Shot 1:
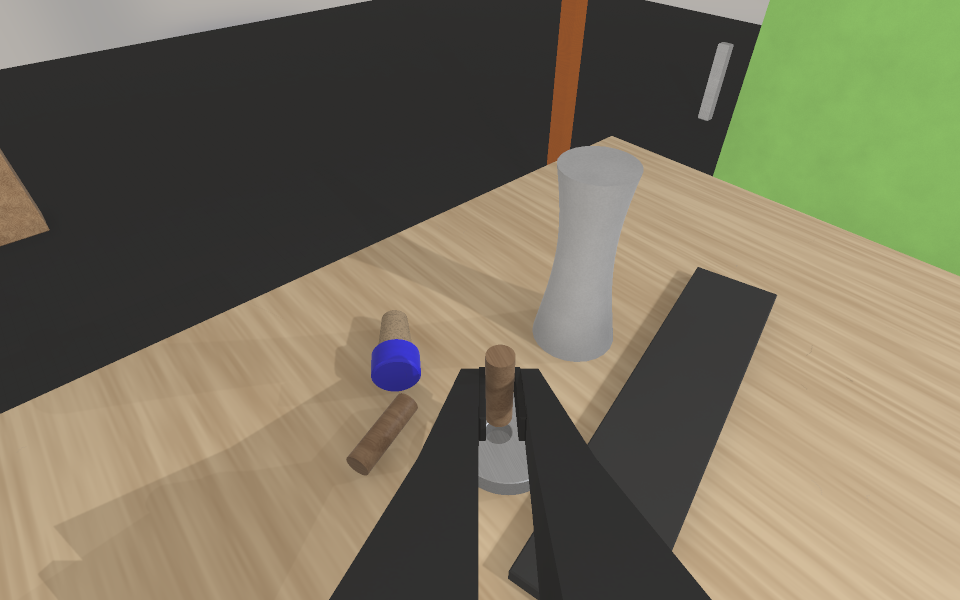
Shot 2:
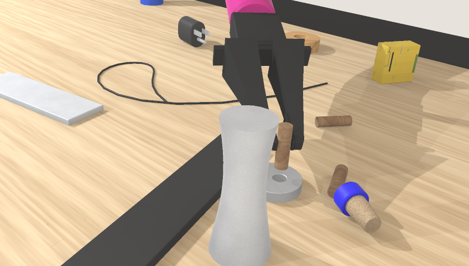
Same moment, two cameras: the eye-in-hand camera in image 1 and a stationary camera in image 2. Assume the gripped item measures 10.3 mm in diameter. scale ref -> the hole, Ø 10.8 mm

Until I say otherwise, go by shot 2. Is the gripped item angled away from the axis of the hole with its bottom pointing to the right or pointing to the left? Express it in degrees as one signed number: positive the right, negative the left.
0
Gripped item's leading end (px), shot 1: (498,415)
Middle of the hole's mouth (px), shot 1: (498,431)
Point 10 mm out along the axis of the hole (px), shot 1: (498,416)
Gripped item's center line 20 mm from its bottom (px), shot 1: (499,382)
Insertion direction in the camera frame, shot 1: [0.00, 0.75, 0.66]
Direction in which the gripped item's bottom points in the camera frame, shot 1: [0.01, 0.74, 0.67]
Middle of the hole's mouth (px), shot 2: (279,177)
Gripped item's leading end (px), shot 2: (280,166)
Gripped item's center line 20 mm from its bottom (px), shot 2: (283,142)
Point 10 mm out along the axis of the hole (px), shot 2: (280,166)
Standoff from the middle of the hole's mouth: 9.9 mm
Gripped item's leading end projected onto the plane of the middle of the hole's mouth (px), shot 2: (279,177)
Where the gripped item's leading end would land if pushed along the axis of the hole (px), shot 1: (498,430)
